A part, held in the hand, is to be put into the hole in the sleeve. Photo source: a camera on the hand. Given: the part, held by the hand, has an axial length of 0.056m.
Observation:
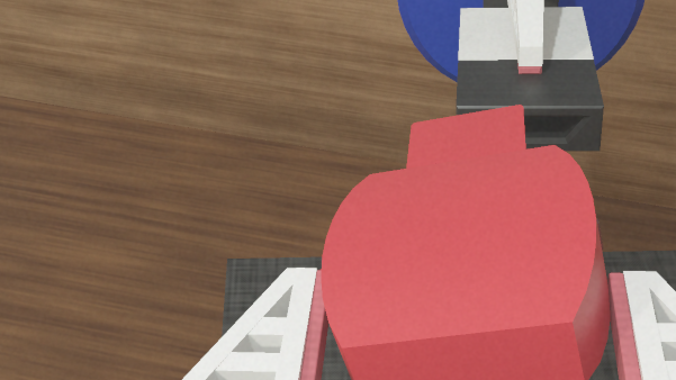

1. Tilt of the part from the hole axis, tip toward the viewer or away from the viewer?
toward

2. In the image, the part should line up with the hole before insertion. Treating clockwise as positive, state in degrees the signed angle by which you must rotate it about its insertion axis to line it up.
+11.8°

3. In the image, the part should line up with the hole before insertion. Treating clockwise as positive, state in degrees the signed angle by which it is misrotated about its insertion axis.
-11.8°

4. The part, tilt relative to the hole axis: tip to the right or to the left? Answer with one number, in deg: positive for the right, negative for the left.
0.2

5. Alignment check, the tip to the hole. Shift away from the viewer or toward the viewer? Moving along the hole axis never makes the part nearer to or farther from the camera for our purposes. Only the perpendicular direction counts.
away

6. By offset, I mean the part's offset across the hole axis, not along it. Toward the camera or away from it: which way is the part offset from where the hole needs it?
Toward

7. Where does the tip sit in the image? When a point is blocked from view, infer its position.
[468, 122]

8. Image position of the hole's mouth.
[528, 129]

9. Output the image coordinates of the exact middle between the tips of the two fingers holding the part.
[467, 280]

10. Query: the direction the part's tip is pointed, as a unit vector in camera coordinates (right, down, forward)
[0.12, -0.57, 0.81]

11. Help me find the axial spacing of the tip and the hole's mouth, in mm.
15.7 mm

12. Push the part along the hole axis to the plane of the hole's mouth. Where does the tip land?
[469, 80]

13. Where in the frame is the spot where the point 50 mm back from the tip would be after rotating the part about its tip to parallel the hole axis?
[464, 318]
